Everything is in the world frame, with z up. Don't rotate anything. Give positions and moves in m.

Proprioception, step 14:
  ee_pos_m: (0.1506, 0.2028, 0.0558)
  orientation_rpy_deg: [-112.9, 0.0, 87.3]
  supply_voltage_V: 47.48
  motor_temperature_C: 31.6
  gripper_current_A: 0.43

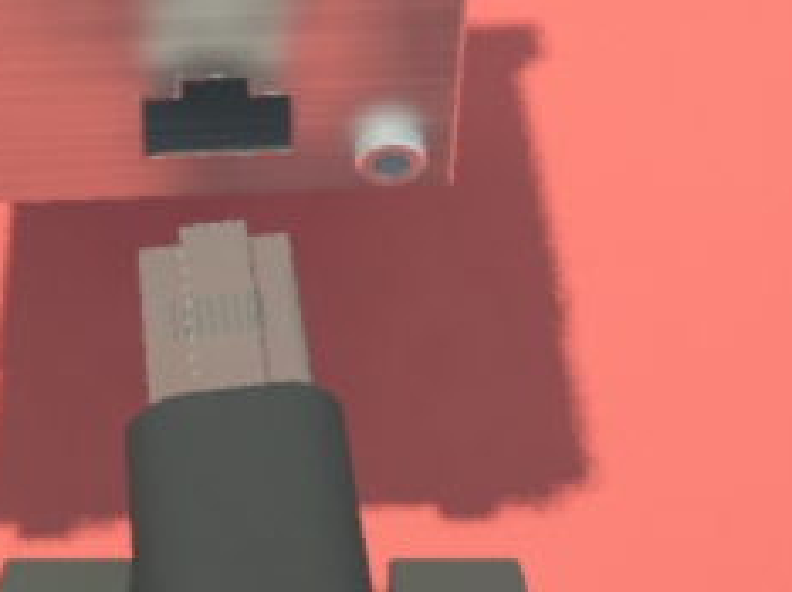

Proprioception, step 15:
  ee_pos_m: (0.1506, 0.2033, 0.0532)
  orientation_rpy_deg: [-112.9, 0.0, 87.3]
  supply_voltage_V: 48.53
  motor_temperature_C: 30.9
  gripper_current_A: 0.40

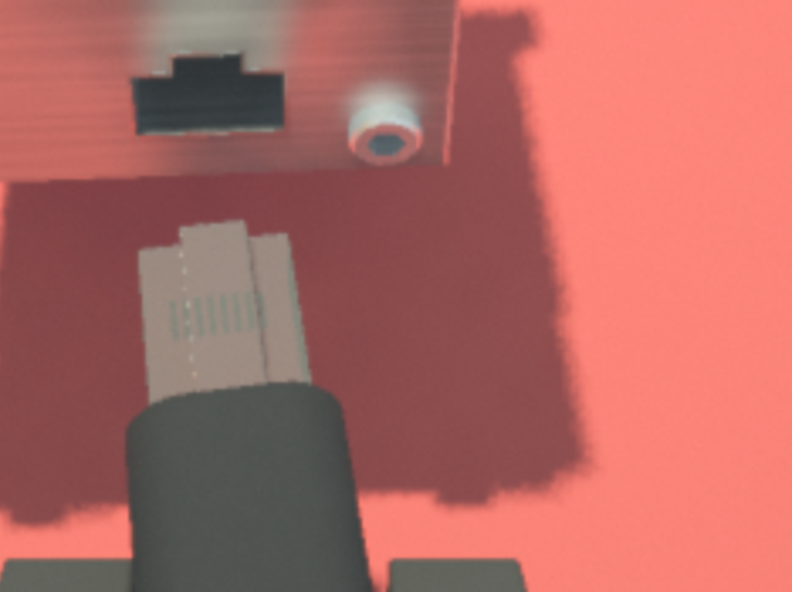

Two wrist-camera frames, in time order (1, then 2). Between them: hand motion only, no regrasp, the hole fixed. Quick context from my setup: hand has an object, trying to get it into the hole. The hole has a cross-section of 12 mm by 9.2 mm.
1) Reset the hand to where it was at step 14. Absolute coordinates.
(0.1506, 0.2028, 0.0558)

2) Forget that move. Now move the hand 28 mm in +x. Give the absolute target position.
(0.1786, 0.2033, 0.0532)
